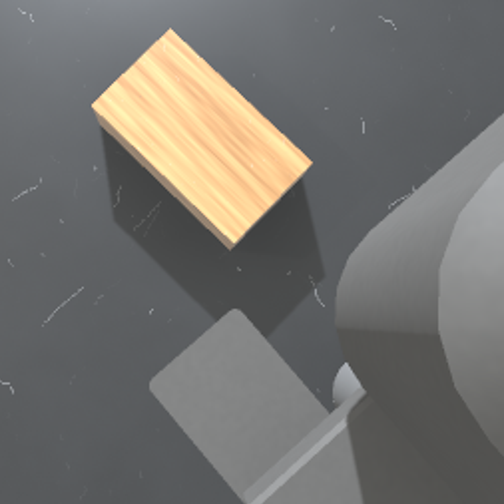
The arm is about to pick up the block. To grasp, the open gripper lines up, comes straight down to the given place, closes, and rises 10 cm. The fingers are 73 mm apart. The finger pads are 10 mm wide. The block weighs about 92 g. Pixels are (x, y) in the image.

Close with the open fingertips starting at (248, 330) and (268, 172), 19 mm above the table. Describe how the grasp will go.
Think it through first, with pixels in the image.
Way in: a finger hits the block at (261, 161).
Answer: A finger hits the block on the way in.
